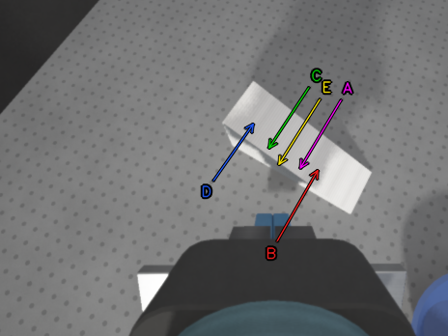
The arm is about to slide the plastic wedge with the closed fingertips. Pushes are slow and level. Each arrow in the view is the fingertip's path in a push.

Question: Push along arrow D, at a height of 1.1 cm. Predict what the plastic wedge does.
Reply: It slides, and turns clockwise by about 25° (seen from above).
